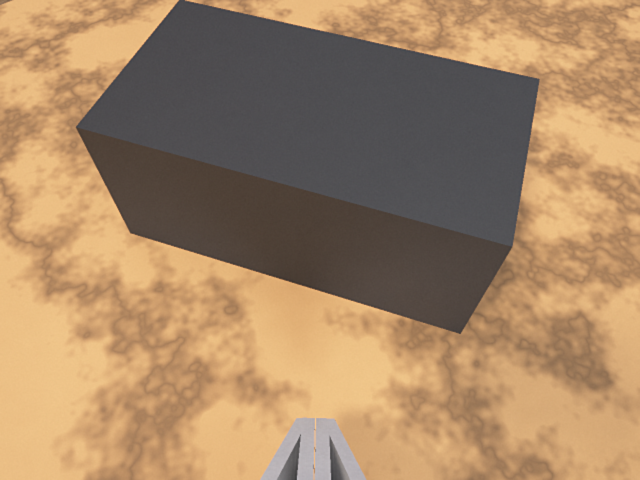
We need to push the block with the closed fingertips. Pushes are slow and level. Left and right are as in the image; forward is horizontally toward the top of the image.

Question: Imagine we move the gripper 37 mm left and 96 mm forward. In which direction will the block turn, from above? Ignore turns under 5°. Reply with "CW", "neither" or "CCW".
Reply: CW

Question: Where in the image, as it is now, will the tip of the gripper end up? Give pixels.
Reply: (193, 110)

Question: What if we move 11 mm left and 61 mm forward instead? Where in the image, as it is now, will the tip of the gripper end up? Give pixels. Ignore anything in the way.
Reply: (274, 206)

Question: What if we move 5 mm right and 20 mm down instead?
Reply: (335, 464)

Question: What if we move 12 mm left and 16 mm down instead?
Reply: (261, 461)
